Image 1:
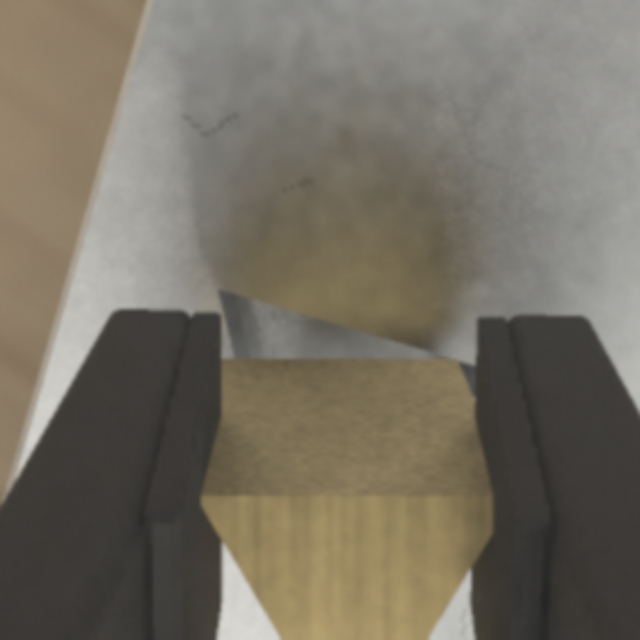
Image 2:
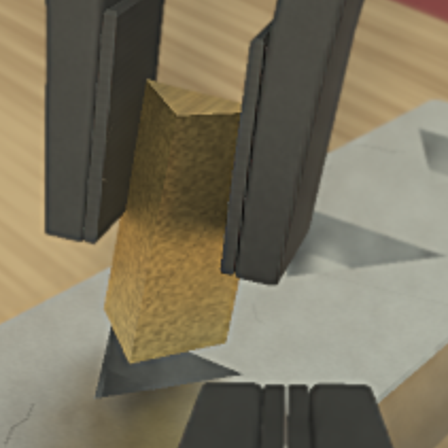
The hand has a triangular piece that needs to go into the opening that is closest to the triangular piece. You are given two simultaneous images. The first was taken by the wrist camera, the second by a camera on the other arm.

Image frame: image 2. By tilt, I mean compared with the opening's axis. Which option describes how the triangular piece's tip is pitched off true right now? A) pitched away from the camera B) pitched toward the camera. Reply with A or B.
B

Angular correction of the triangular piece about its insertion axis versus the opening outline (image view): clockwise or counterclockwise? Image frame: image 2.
clockwise

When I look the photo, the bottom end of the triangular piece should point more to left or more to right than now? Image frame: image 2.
right

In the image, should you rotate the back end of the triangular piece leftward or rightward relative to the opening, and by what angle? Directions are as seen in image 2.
Leftward, 4.3°

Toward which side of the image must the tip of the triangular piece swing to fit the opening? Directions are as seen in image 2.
Right
